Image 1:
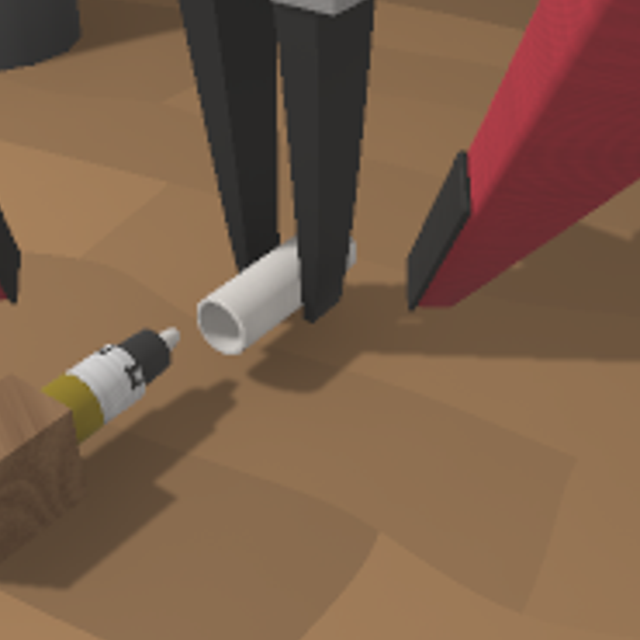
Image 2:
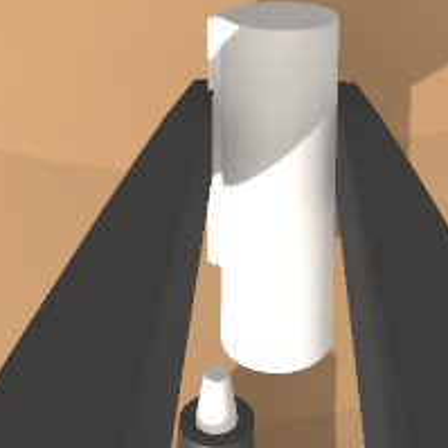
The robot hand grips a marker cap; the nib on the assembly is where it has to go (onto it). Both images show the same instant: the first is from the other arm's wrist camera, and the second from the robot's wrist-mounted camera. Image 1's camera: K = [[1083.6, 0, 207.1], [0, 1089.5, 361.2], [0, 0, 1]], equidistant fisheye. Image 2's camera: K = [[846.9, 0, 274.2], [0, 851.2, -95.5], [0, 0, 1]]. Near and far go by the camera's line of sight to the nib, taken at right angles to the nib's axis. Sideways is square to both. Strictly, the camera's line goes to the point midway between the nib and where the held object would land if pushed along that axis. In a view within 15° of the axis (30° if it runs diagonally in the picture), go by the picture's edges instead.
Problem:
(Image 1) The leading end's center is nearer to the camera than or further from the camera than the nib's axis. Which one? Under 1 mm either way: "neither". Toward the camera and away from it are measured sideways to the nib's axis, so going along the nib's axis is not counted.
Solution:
Nearer

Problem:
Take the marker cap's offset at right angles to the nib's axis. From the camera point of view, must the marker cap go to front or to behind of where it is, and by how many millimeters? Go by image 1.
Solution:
To behind, 7.4 mm
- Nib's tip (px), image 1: (175, 334)
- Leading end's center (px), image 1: (219, 327)
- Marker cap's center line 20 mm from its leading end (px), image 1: (269, 290)
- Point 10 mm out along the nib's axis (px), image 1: (201, 315)
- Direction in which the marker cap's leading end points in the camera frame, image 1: [-0.66, 0.50, -0.57]
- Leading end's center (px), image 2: (276, 337)
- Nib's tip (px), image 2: (217, 373)
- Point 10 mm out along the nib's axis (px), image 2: (217, 310)
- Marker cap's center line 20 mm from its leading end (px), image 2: (278, 207)
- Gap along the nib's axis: 7.2 mm
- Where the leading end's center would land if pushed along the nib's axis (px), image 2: (275, 382)
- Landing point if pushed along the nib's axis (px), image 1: (200, 341)
